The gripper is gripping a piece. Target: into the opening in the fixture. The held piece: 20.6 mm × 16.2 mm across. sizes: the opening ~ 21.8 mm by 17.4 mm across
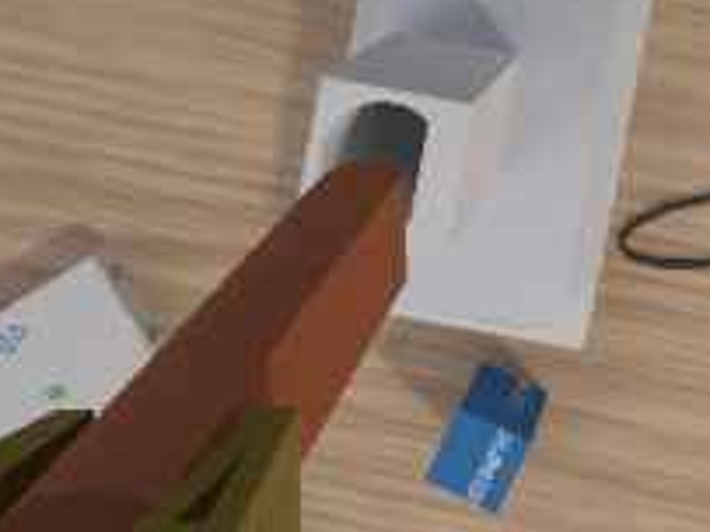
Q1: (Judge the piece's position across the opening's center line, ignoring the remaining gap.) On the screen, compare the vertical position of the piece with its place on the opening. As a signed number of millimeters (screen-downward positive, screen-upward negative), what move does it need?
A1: -3 mm
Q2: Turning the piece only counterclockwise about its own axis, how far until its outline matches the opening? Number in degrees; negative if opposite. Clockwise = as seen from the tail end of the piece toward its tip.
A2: -11
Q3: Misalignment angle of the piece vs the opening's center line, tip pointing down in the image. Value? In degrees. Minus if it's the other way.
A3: -3
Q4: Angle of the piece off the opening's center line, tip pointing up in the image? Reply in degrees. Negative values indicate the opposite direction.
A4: 3
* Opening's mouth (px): (382, 164)
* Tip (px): (366, 226)
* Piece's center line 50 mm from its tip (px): (238, 402)
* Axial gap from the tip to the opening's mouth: 25 mm
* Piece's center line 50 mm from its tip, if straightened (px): (224, 377)
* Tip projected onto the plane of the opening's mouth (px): (411, 179)
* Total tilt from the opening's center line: 4 degrees
